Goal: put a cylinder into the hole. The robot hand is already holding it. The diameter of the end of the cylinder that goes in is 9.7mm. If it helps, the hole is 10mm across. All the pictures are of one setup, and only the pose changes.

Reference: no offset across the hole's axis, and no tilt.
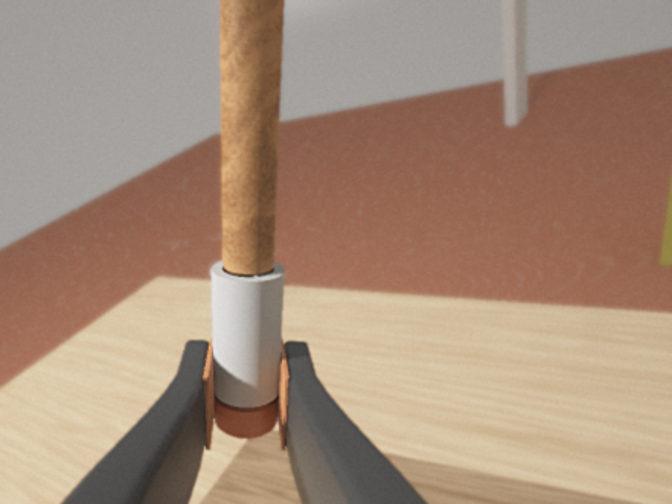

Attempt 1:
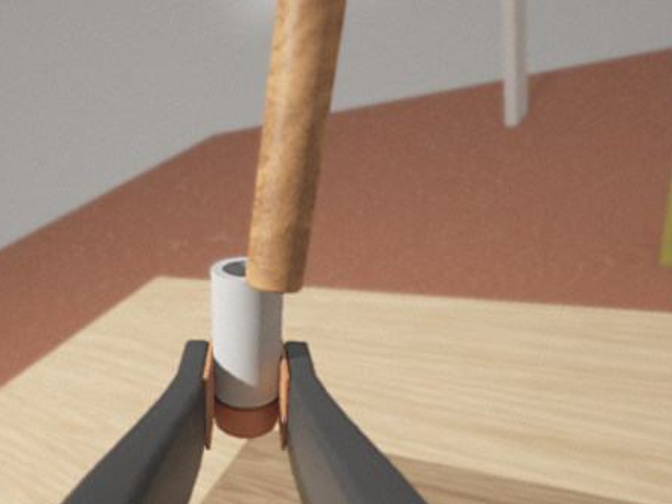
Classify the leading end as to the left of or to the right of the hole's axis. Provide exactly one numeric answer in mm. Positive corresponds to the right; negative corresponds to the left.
4.6

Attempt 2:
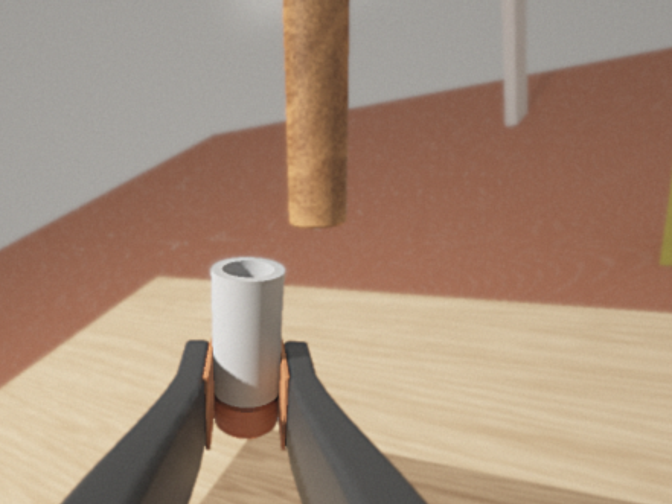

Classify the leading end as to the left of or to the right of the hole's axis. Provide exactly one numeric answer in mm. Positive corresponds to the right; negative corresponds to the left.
12.1

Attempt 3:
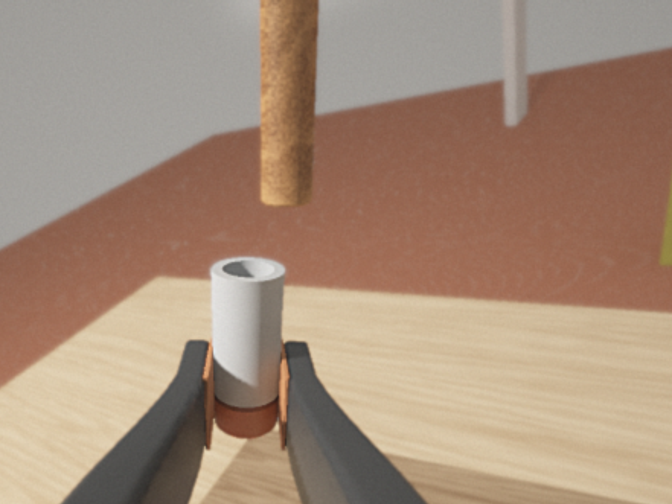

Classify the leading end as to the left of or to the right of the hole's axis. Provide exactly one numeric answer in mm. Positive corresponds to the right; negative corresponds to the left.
6.9

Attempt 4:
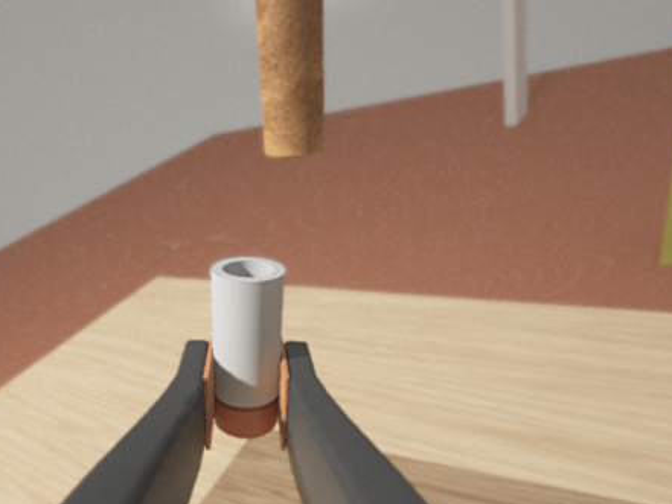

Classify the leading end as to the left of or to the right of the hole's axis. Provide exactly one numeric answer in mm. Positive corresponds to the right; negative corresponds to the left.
7.5

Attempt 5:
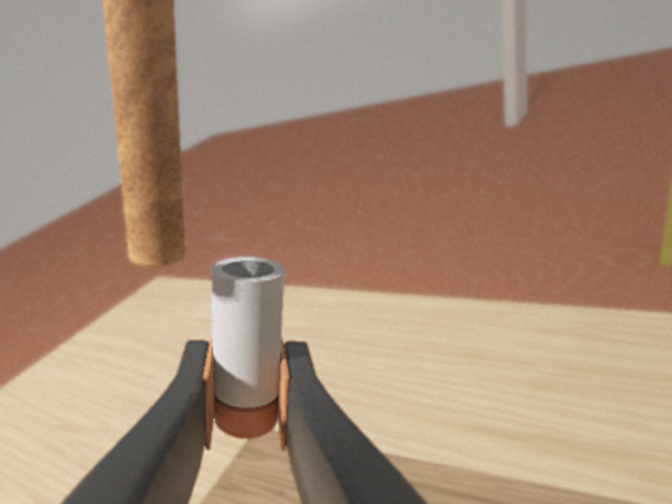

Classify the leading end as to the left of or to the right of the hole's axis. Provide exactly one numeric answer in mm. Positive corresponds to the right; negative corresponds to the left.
-16.3

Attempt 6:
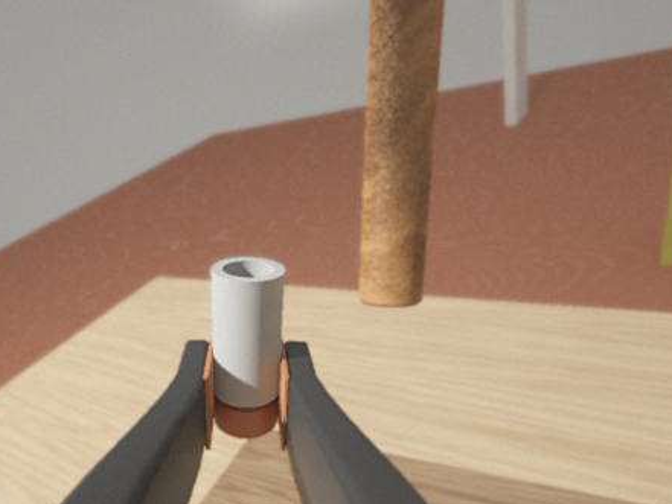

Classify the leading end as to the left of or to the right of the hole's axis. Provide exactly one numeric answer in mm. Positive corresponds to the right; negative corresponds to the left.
24.7

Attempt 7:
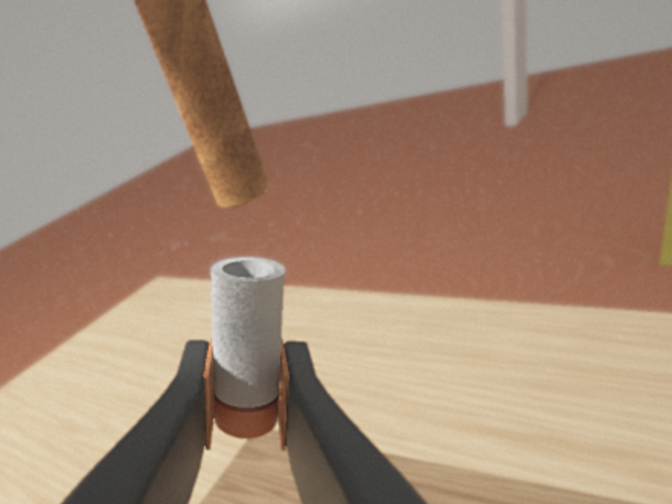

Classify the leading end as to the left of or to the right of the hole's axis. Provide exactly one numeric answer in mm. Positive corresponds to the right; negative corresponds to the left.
-0.9
